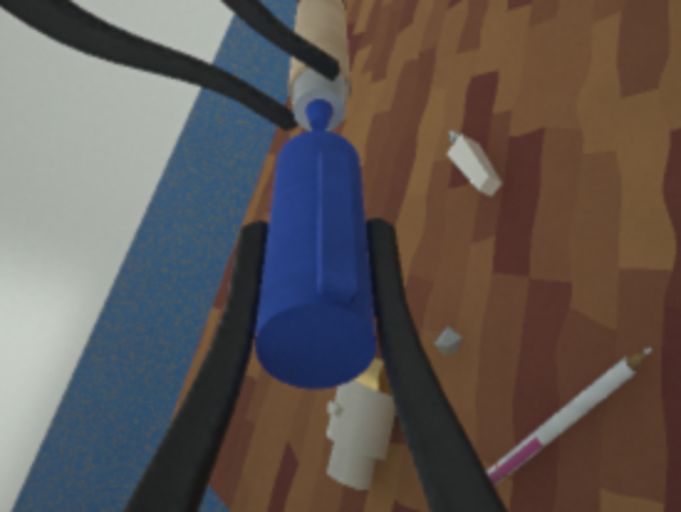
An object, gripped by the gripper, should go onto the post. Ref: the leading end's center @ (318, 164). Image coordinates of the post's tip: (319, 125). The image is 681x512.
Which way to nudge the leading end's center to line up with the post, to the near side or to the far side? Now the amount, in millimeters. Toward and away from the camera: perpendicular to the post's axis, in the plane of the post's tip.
0.1 mm to the near side
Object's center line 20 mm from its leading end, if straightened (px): (317, 231)
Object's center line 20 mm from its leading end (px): (317, 231)
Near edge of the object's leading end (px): (319, 129)
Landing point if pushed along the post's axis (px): (319, 125)
